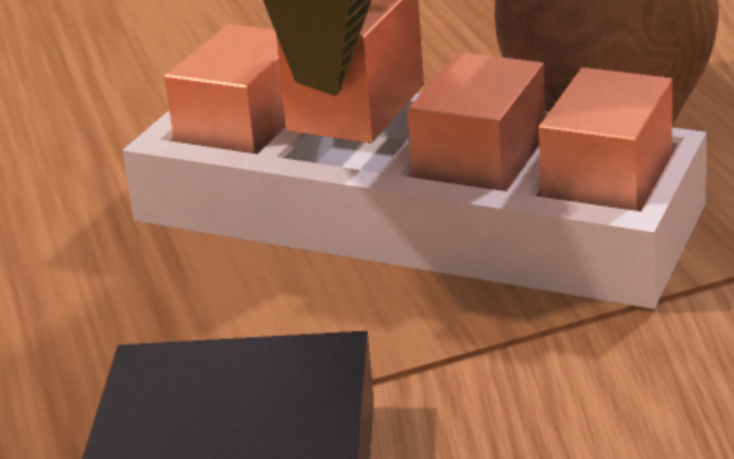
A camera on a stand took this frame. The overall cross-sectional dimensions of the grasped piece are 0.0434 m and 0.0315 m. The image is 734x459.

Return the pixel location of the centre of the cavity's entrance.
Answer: (359, 130)
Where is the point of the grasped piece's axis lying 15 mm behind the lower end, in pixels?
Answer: (353, 68)
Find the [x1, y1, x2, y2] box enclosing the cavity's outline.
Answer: [282, 94, 432, 169]
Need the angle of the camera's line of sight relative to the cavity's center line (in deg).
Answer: 62 deg
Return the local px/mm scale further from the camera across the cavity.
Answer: 1.4
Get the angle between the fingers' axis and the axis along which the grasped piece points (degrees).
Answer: 12 deg
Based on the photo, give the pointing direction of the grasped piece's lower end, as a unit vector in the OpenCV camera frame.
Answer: [0.03, 0.91, 0.41]
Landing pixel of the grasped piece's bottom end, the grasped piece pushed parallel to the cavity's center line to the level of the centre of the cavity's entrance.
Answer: (359, 131)
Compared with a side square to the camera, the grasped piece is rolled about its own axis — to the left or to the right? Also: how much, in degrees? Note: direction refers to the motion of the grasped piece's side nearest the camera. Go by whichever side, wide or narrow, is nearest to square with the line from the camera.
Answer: left, 27 deg
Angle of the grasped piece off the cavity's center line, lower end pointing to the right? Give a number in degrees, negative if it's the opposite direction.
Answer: 0
